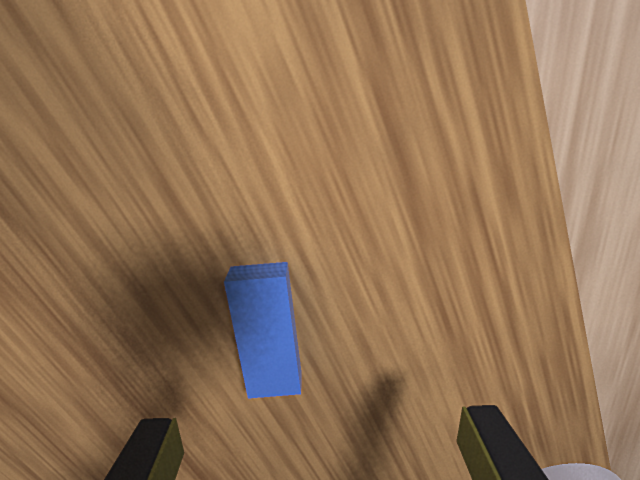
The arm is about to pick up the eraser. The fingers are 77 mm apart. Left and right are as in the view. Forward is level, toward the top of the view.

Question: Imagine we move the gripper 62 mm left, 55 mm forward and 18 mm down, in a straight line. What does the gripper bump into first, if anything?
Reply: Nothing

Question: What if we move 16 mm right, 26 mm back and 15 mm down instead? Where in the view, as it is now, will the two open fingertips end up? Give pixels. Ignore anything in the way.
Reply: [253, 450] and [476, 441]
